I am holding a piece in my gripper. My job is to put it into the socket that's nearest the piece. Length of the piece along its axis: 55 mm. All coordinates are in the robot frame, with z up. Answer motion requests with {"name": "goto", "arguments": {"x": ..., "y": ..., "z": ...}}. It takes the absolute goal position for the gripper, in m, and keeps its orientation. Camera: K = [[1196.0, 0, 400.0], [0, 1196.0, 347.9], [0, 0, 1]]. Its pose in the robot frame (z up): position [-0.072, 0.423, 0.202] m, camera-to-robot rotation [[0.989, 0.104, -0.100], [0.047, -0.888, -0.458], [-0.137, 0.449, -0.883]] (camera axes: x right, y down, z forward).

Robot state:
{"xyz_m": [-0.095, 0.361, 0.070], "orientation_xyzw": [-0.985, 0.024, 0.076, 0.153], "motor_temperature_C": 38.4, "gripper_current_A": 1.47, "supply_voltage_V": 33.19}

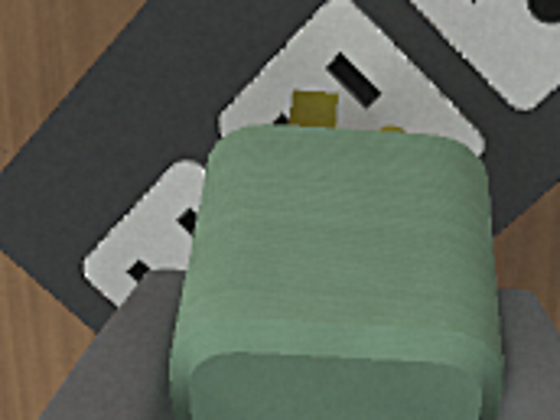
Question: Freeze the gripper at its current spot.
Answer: {"name": "goto", "arguments": {"x": -0.095, "y": 0.361, "z": 0.070}}
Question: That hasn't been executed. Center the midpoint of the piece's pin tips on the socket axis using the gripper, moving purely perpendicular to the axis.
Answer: {"name": "goto", "arguments": {"x": -0.096, "y": 0.360, "z": 0.070}}
